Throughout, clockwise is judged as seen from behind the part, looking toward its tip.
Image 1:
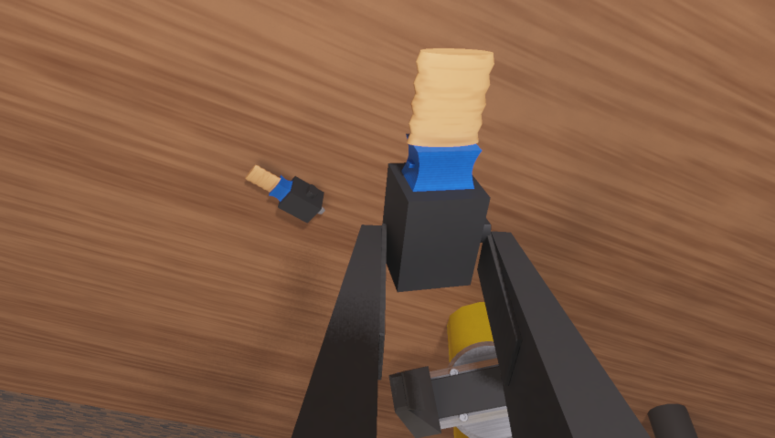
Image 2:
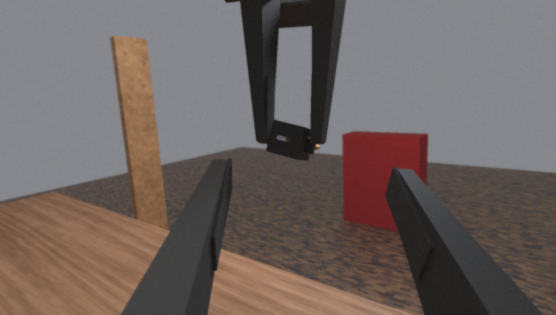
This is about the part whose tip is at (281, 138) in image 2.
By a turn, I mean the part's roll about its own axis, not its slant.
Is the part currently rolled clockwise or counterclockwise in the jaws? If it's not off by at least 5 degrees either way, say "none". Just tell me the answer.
Counterclockwise
